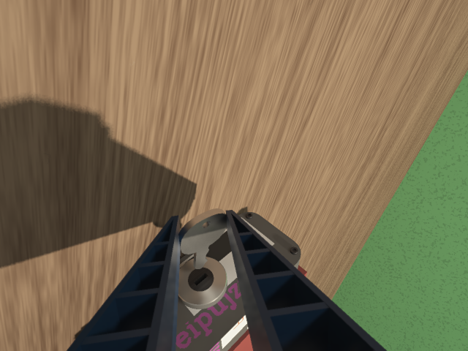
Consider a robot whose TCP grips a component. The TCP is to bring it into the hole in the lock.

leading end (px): (200, 266)
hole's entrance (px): (200, 279)
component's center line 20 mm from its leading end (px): (202, 245)
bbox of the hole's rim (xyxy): [193, 272, 208, 285]
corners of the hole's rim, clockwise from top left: (193, 282), (205, 272), (208, 275), (196, 285)
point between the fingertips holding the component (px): (203, 223)
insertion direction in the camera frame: [0.02, 0.74, 0.67]
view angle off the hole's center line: 29 deg
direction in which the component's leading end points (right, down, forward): [-0.13, 0.70, 0.70]
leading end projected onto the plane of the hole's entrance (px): (201, 272)
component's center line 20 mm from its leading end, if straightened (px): (195, 243)
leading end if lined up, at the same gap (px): (199, 273)

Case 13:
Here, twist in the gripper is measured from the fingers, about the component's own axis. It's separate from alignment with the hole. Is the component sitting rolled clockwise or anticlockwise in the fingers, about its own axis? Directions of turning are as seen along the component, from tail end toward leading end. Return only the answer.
anticlockwise

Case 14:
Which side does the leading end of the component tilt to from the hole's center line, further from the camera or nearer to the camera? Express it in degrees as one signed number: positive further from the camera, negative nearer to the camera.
5

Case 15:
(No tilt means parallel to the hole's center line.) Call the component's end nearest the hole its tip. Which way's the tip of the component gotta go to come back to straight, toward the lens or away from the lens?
Toward

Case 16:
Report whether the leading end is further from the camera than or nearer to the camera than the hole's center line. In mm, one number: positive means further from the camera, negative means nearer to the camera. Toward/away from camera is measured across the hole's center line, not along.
4

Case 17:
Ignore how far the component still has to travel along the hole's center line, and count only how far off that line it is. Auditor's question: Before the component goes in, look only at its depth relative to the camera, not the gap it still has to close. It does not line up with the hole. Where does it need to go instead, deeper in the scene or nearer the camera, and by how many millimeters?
Nearer the camera, 4 mm
